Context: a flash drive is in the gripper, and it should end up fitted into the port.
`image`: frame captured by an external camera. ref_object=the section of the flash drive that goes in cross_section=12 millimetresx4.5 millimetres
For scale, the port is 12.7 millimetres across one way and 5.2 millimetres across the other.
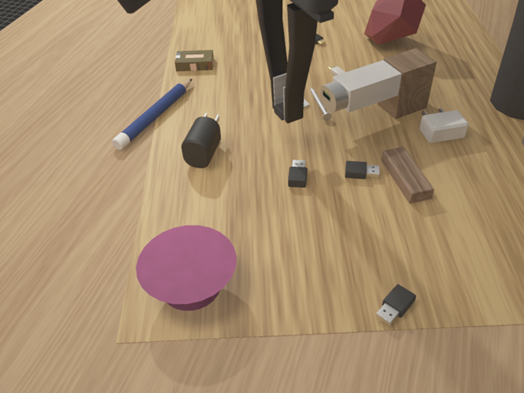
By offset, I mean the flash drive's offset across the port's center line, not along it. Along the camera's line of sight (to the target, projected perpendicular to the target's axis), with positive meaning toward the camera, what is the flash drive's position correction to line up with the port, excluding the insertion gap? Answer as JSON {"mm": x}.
{"mm": -3.2}

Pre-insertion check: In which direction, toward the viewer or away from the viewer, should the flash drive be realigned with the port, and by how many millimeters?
Away from the viewer, 3.2 mm

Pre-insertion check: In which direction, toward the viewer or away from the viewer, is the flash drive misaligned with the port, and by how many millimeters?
Toward the viewer, 3.2 mm
